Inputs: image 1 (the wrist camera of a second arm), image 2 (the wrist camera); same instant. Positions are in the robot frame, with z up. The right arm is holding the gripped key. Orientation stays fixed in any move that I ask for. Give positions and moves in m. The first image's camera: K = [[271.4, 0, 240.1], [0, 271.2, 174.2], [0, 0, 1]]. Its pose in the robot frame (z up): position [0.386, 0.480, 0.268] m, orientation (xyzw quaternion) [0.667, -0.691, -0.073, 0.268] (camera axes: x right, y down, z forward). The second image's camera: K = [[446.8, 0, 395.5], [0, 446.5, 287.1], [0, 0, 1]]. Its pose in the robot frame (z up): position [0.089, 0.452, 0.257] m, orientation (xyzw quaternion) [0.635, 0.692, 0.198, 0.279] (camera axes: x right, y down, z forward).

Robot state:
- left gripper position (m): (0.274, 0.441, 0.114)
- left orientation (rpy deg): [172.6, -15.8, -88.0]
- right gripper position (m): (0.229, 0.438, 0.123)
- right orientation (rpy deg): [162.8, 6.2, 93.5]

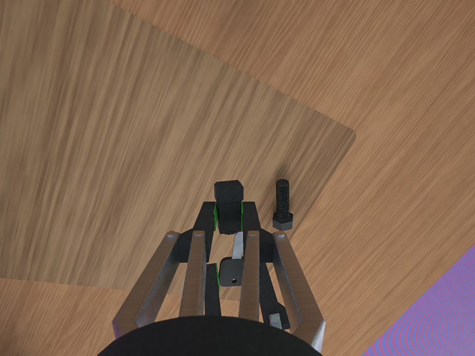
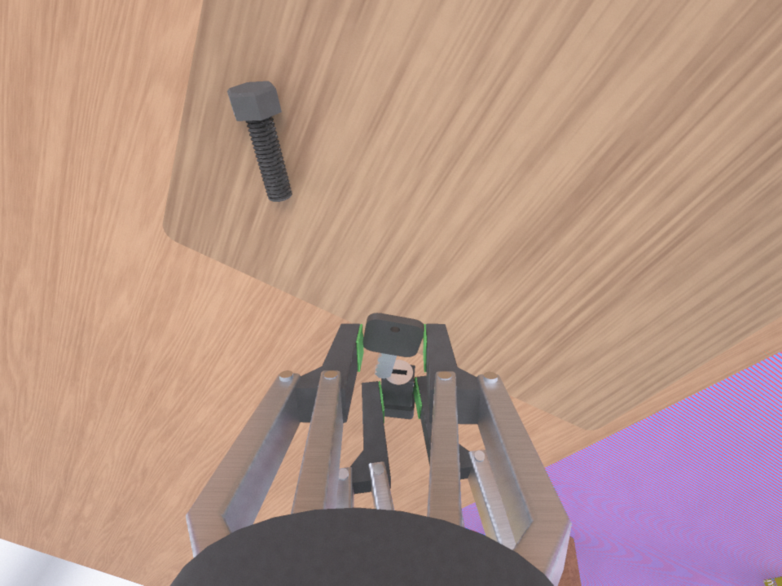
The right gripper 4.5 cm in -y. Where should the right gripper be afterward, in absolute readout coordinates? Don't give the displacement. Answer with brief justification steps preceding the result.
Now at (0.229, 0.438, 0.123)
Move by (0.000, -0.045, 0.000)
x: 0.229 + 0.000 = 0.229
y: 0.438 - 0.045 = 0.393
z: 0.123 + 0.000 = 0.123
Final answer: (0.229, 0.393, 0.123)
